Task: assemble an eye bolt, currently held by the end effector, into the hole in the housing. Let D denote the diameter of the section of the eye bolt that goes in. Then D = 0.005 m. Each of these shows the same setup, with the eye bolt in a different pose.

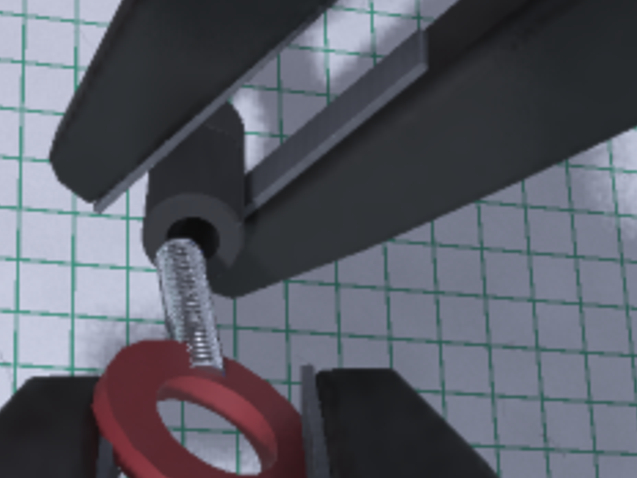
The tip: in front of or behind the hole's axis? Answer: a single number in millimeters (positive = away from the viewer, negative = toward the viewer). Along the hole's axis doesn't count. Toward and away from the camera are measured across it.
0
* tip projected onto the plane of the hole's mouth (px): (180, 241)
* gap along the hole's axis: 3 mm

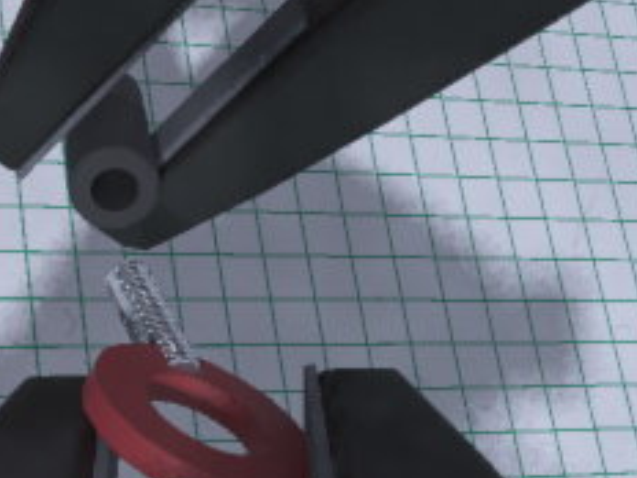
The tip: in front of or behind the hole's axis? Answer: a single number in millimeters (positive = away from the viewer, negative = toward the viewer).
-2
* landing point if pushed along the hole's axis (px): (113, 178)
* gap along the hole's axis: 22 mm

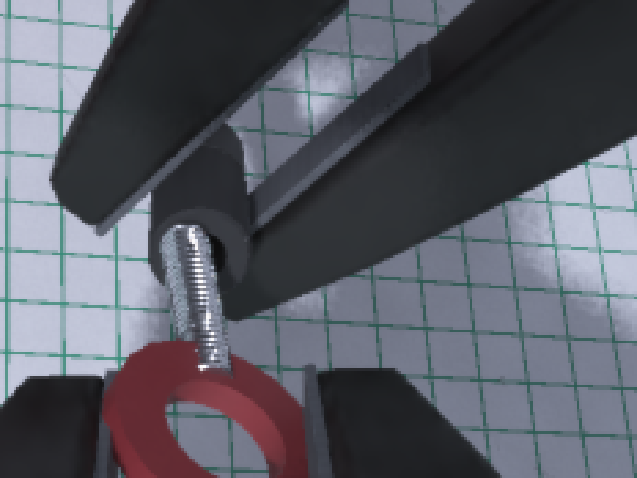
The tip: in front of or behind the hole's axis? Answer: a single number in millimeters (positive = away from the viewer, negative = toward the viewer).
-3
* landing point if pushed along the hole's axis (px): (184, 234)
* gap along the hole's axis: 1 mm

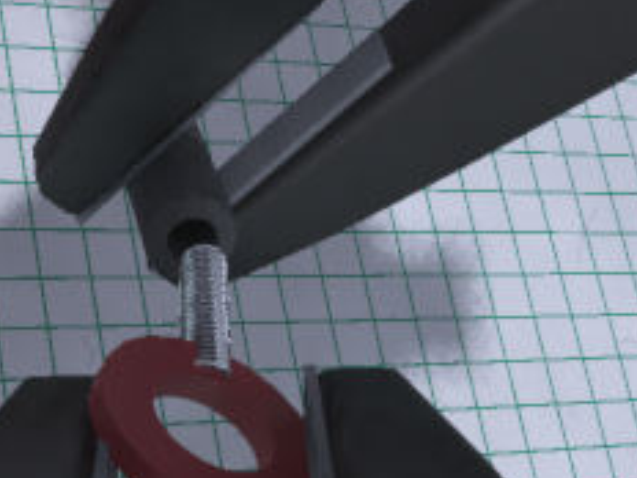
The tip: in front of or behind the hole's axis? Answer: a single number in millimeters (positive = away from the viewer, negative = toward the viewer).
-4
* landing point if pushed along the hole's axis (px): (183, 206)
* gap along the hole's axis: 12 mm

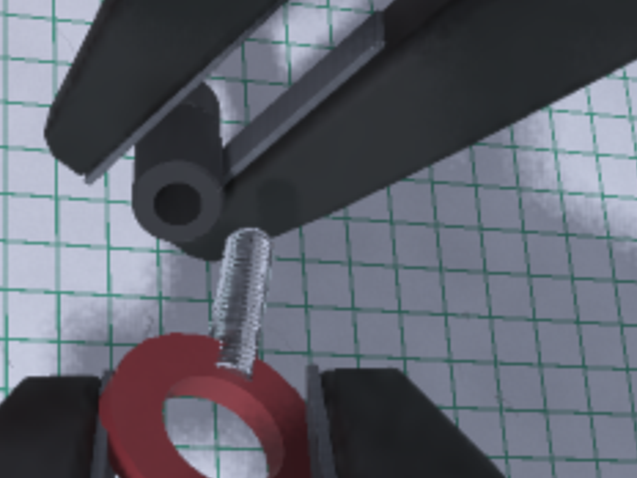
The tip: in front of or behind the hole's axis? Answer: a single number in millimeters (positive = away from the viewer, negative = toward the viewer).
-6
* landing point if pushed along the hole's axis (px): (243, 154)
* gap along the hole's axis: 20 mm

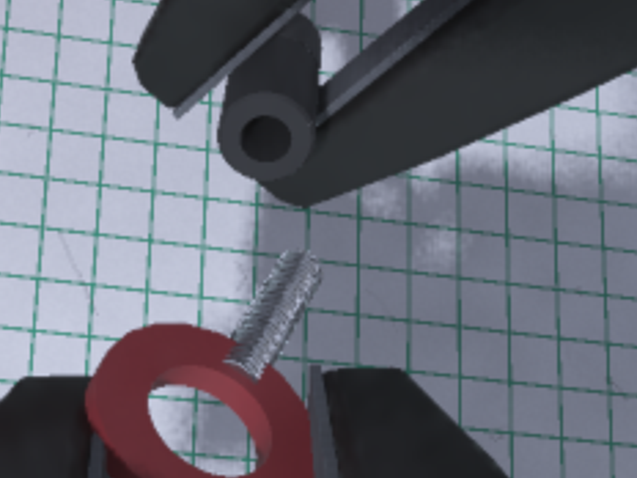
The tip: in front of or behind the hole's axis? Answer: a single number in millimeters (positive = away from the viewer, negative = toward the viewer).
+5
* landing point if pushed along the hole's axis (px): (307, 186)
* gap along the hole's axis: 17 mm

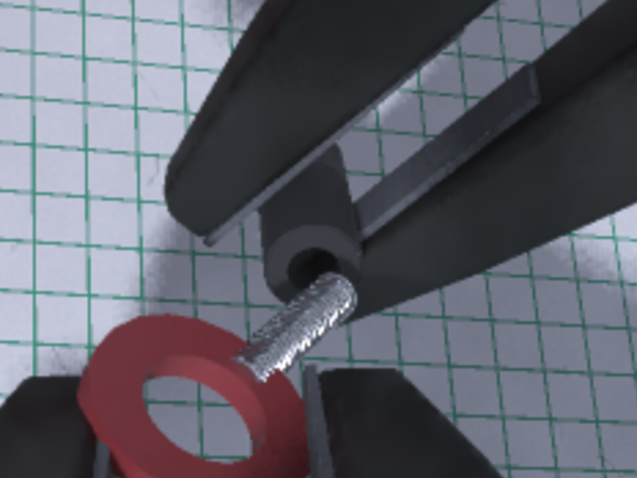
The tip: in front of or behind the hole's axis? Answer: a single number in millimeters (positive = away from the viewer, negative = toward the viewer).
-2
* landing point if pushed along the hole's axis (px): (329, 254)
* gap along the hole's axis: 8 mm

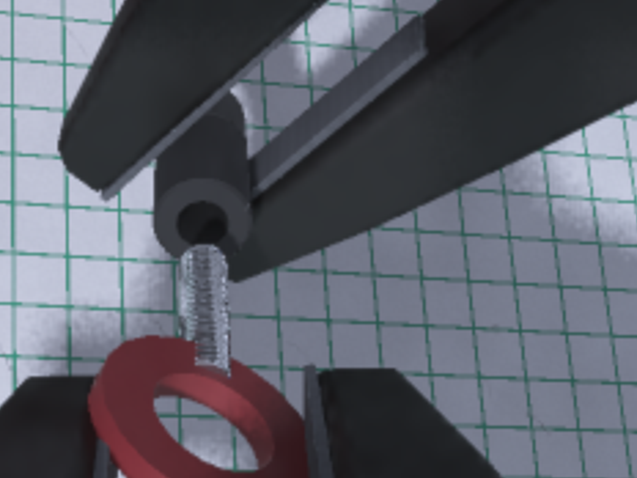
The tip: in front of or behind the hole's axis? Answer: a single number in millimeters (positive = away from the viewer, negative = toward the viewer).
0
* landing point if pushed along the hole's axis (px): (202, 224)
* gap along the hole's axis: 8 mm
